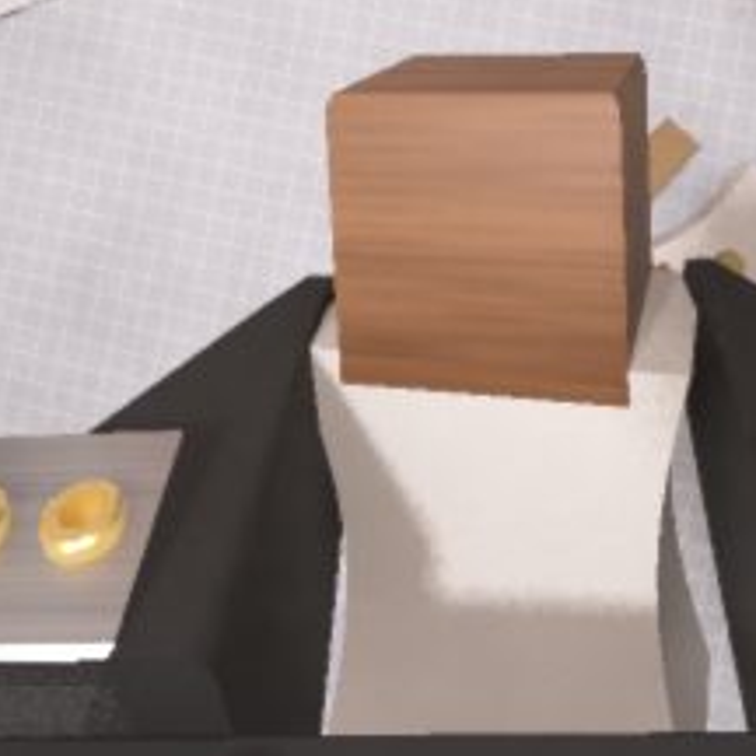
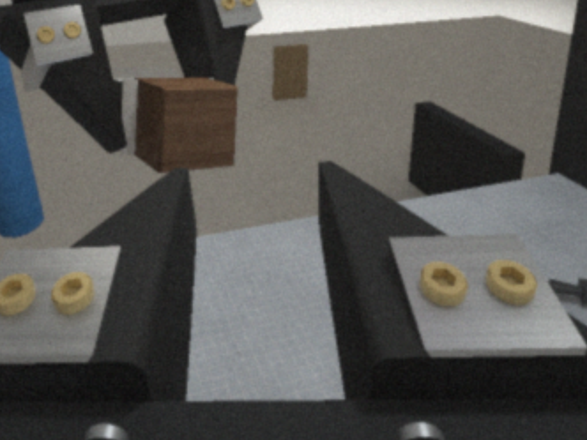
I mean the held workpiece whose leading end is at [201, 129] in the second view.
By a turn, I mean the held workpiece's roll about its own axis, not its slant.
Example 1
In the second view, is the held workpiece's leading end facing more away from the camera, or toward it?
toward

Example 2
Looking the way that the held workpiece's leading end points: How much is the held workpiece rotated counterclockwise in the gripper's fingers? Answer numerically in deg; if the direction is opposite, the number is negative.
12.0
